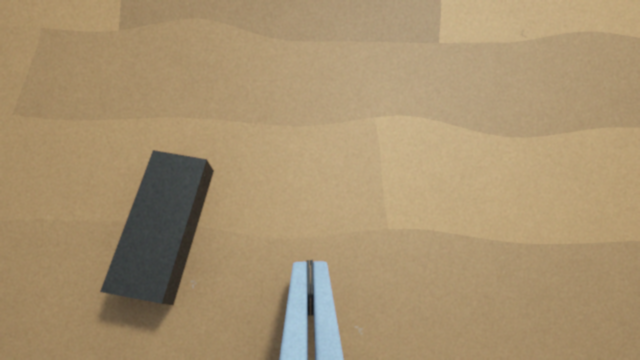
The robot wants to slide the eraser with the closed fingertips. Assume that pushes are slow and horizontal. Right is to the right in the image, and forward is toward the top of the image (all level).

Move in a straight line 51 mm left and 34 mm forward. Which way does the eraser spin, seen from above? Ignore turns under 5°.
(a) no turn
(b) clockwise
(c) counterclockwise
c
